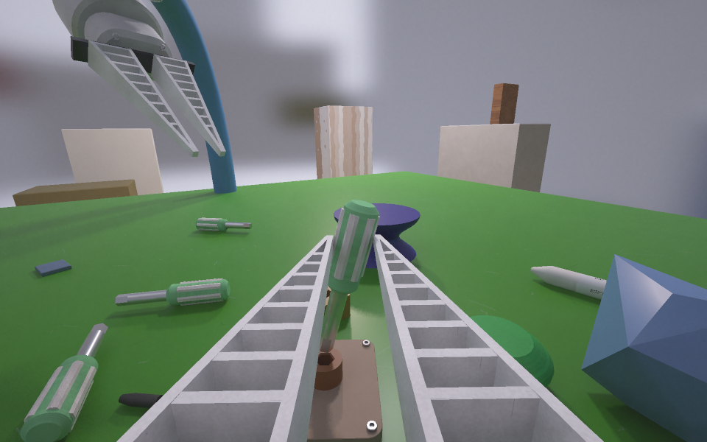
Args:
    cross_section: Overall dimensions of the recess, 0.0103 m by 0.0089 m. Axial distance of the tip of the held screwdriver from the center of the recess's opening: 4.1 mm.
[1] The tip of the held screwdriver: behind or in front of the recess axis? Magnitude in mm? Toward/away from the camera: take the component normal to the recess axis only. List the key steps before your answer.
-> Bottom at (324, 348), recess at (324, 358)
Gap along the axis ≈ 4.1 mm
Pushed straight in, it lands at (324, 353)
Its miss has a component of 5.2 px away from the viewer
Scale that way ≈ 1.18 px/mm
Offset = 5.2 / 1.18 = 4.4 mm
Answer: 4.4 mm behind
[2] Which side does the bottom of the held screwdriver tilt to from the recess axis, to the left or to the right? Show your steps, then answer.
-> Bottom at (324, 348)
50 mm back along its center line: (344, 274)
If it were straight, that would be at (320, 272)
The difference has a component of 23.2 px to the right
At about 1.8 px/mm, that's 23.2 / 1.8 = 12.9 mm
Its top leans asin(12.9 / 50) = 15° that way, so its bottom points to the left
Answer: left
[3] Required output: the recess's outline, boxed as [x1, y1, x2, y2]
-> [316, 353, 333, 364]
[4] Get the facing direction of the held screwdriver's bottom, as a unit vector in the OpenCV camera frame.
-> [-0.25, 0.93, 0.27]
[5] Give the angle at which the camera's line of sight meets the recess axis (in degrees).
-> 49
